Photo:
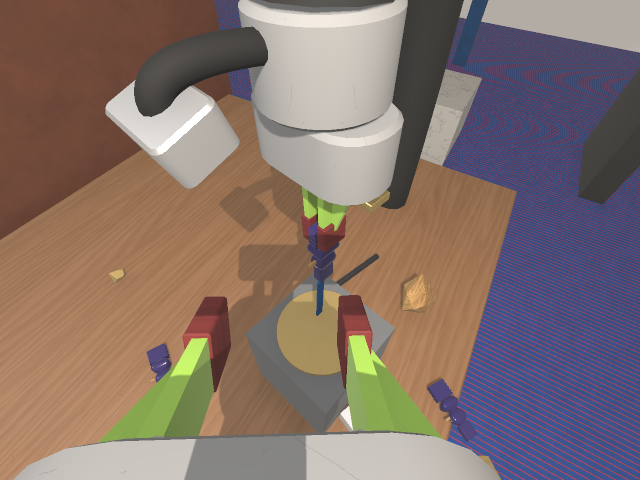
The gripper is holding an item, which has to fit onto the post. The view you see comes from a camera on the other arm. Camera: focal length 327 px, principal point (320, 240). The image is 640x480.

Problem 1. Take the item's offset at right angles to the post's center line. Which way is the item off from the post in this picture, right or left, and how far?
Right, 2.3 mm
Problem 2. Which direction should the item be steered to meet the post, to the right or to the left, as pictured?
It should be steered to the left.
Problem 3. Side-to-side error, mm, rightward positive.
2.3 mm
